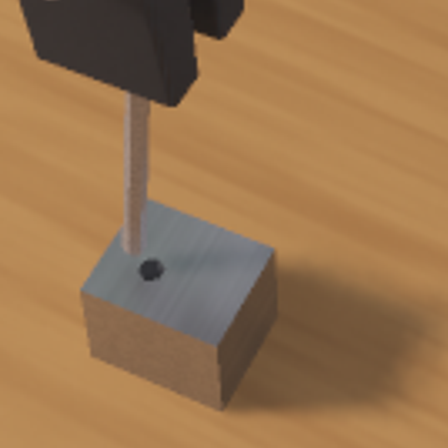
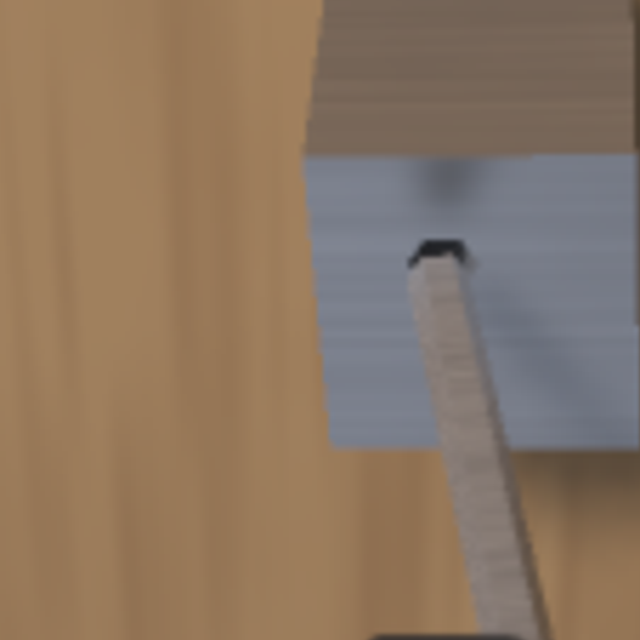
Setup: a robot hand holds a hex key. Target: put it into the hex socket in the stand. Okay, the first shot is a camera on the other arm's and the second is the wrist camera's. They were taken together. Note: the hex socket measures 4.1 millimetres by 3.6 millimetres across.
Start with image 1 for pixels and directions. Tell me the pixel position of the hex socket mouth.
(151, 269)
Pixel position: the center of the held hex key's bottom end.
(134, 248)
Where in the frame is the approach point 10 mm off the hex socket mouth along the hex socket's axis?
(146, 229)
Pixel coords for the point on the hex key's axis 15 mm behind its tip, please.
(135, 172)
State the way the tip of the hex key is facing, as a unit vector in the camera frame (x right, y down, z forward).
[-0.05, 0.80, 0.59]
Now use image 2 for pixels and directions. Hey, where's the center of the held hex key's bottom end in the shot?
(437, 274)
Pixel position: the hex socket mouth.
(443, 264)
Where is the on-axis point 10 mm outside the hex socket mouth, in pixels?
(436, 381)
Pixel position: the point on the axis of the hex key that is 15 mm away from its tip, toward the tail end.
(477, 458)
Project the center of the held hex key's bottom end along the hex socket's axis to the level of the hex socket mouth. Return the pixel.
(440, 230)
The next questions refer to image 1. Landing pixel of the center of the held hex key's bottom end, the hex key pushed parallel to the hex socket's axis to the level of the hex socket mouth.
(136, 264)
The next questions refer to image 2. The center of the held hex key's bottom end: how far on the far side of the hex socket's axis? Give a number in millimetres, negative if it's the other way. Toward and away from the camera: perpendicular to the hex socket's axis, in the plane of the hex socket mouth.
-2.5
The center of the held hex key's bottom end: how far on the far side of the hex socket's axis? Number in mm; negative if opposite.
-2.5
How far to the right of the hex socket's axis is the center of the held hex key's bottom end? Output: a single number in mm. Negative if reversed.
-0.3
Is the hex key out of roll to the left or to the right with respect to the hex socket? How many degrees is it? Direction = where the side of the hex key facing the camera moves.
Unclear from this view: somewhere between 23.0 degrees left and 6.0 degrees right. I'd look again from closer, or from another side.
